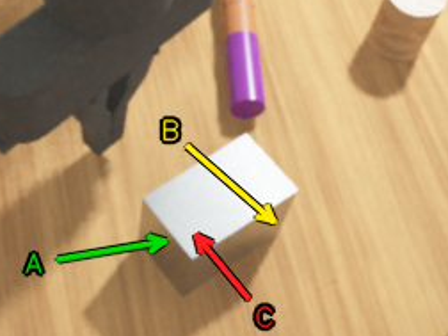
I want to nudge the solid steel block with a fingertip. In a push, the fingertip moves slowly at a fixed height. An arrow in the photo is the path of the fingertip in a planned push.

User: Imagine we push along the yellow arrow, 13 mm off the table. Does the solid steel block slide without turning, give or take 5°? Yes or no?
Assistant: No
